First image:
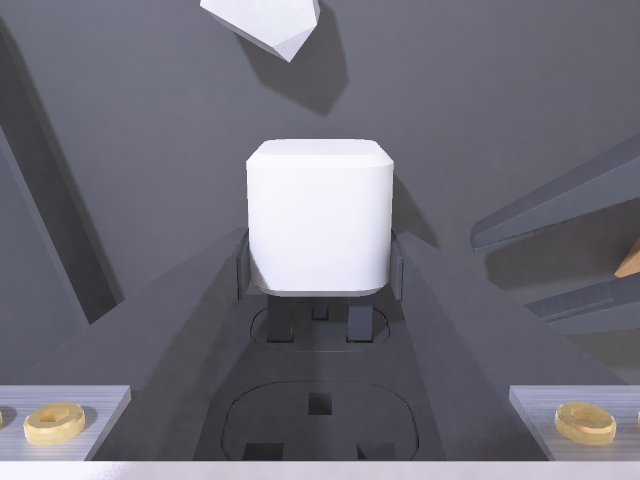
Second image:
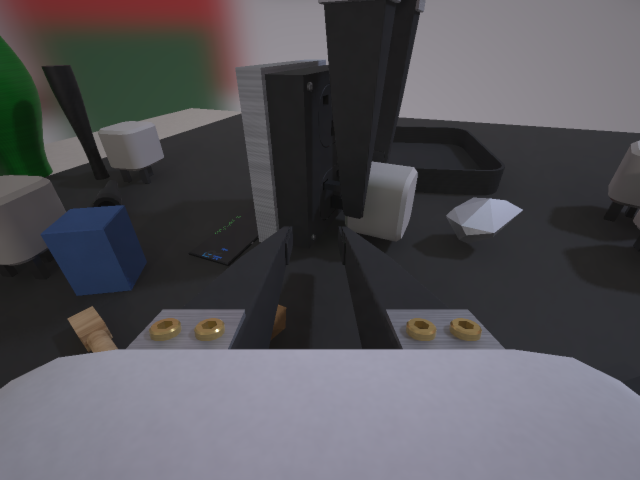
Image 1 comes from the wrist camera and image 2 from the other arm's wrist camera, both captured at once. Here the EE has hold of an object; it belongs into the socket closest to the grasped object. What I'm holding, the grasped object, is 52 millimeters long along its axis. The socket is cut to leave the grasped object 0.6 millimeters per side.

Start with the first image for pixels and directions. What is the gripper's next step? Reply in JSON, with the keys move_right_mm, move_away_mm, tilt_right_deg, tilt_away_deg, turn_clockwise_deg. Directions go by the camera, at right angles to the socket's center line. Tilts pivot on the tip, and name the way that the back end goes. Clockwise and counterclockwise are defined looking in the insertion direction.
{"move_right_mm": 0.0, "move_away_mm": 0.2, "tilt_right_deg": 0, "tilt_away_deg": 0, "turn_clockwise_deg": 0}
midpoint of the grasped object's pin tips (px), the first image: [319, 324]
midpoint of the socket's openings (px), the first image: [320, 324]
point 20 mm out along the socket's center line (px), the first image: [319, 259]
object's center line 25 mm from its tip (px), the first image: [319, 242]
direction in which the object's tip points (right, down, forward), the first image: [0.00, 0.96, 0.27]
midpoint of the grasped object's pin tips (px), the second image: [332, 191]
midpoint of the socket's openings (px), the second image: [332, 191]
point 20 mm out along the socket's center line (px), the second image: [359, 196]
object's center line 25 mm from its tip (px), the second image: [367, 197]
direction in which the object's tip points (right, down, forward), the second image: [-0.90, -0.22, 0.38]
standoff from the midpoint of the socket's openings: 0 mm
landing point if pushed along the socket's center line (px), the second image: [332, 191]
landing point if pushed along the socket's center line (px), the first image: [320, 324]
